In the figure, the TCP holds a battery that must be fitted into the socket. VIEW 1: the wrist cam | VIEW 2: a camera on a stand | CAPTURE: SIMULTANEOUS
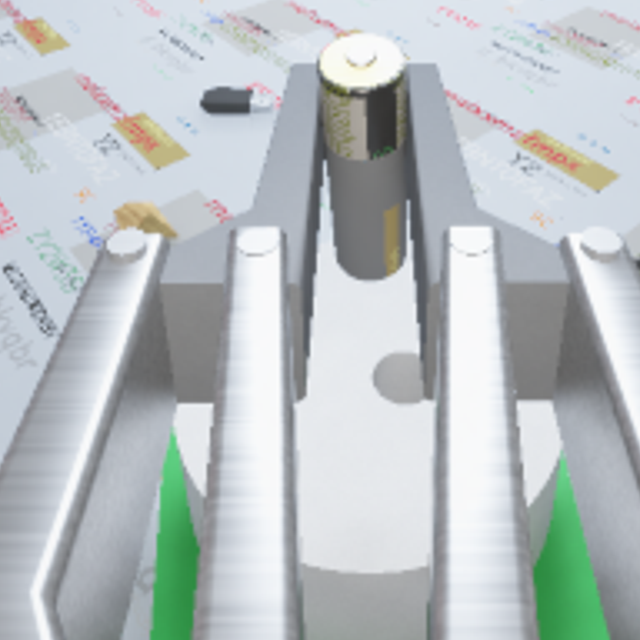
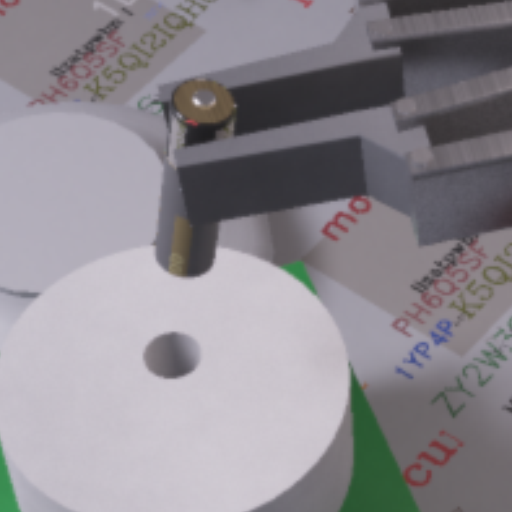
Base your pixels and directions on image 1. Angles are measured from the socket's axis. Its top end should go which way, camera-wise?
Away from the camera.

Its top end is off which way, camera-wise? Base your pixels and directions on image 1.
Toward the camera.

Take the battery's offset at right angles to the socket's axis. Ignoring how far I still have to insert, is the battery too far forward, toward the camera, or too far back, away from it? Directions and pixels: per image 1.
It's too far forward.

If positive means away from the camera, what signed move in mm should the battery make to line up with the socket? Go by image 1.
+7 mm

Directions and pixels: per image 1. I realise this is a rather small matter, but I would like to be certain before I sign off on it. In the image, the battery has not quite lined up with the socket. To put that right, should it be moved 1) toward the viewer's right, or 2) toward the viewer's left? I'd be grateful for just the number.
1

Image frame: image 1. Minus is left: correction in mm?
7 mm
